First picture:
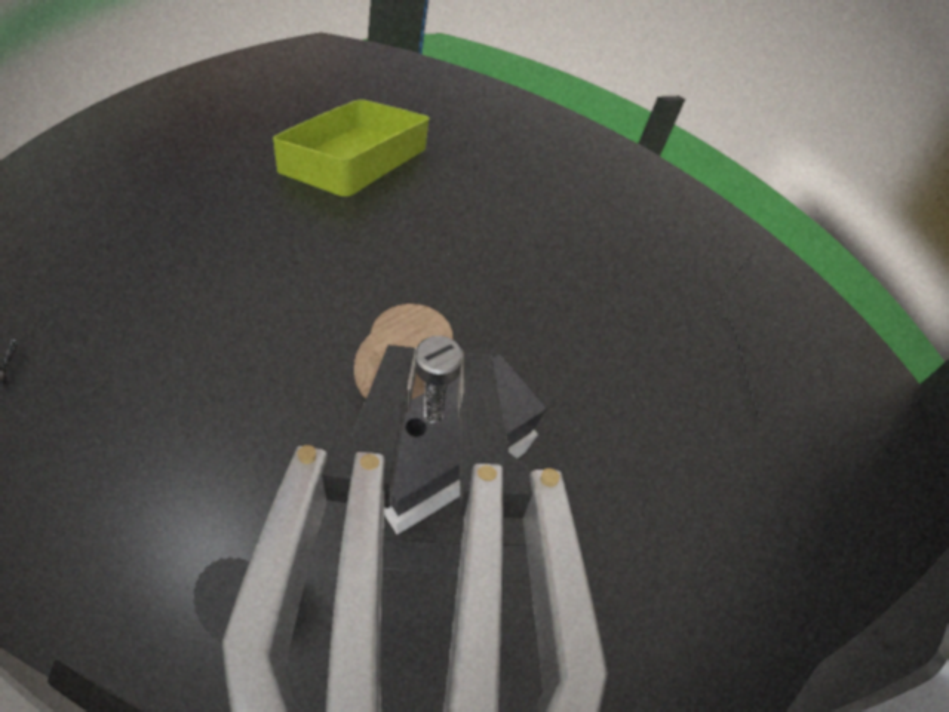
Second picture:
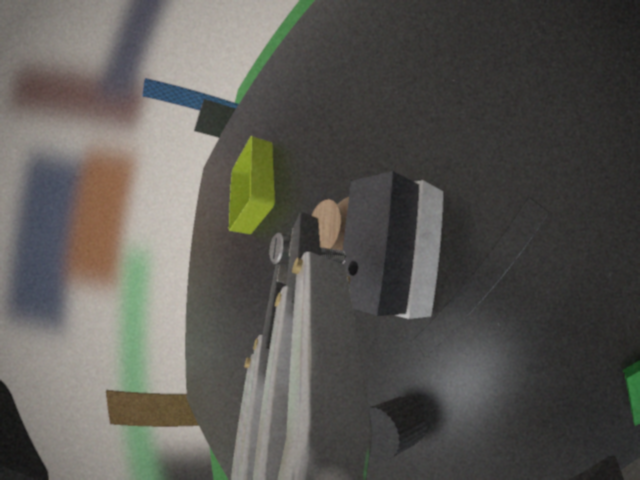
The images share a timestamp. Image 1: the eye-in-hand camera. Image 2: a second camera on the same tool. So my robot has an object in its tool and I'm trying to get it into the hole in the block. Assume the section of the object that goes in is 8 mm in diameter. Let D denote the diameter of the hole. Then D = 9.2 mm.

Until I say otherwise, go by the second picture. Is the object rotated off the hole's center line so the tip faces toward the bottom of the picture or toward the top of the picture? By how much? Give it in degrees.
0°
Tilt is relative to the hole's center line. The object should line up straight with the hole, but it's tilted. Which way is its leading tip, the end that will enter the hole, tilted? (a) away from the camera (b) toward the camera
b
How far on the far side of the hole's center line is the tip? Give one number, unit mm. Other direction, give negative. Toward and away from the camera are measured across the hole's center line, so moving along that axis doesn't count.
-4
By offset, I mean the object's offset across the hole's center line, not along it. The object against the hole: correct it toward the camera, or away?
away
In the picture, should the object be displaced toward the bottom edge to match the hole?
Yes
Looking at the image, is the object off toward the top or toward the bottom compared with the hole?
It's off toward the top of the image.
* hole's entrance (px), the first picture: (415, 427)
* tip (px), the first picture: (433, 414)
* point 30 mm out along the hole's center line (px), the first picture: (419, 391)
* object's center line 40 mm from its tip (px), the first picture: (439, 353)
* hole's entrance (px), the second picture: (353, 268)
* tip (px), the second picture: (342, 257)
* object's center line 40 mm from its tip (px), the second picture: (275, 248)
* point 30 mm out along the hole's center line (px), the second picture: (310, 263)
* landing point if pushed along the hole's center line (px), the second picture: (358, 259)
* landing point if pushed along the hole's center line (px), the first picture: (431, 428)
